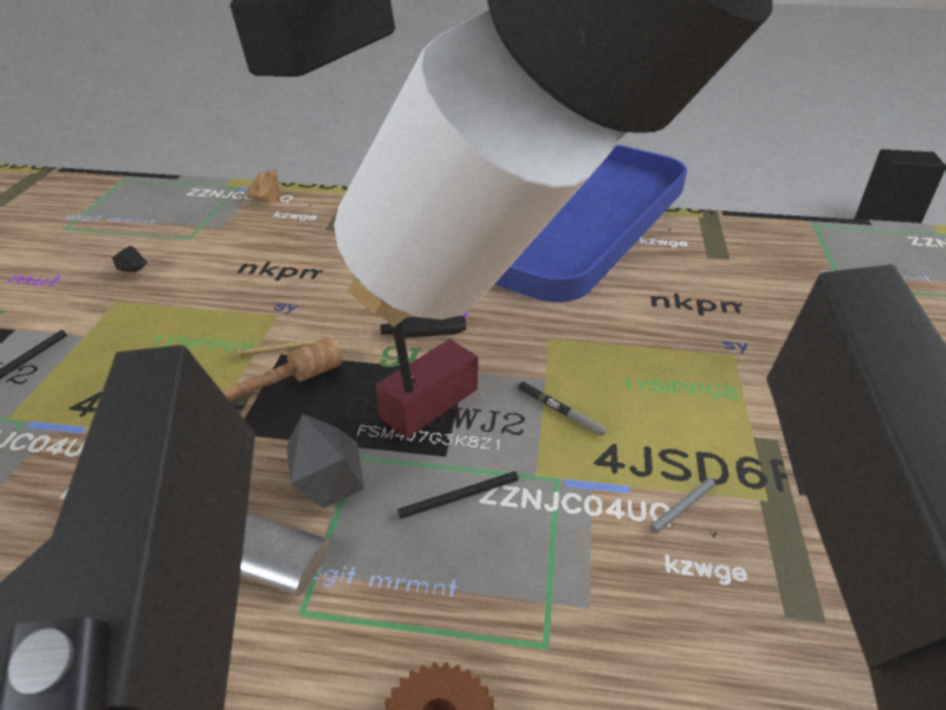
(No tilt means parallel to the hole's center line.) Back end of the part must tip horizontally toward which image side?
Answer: Right
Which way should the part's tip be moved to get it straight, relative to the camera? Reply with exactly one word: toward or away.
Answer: away
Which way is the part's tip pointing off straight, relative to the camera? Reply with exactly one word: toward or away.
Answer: toward
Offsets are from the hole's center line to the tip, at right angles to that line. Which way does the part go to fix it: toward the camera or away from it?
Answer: Away from the camera, 11.6 mm.
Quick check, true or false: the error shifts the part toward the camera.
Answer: True
